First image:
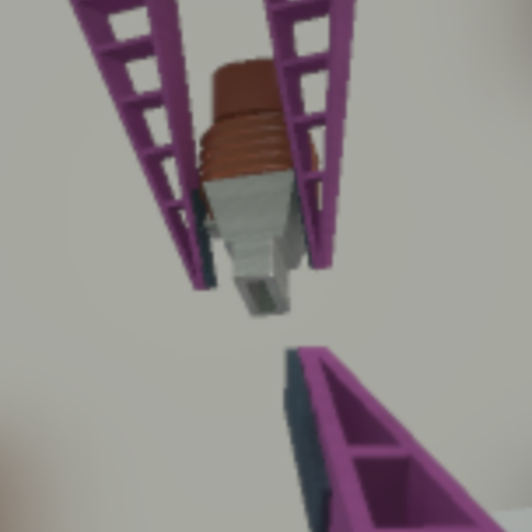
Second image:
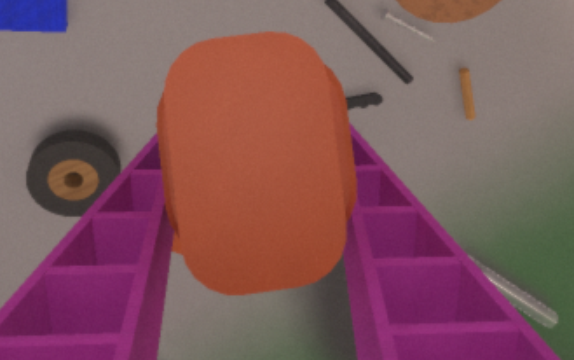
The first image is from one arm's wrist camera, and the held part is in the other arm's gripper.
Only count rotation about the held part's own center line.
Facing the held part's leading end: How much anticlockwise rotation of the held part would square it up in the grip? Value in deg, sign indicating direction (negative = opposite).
6
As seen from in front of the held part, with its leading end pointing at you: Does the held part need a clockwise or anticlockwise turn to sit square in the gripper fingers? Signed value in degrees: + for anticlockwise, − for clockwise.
6
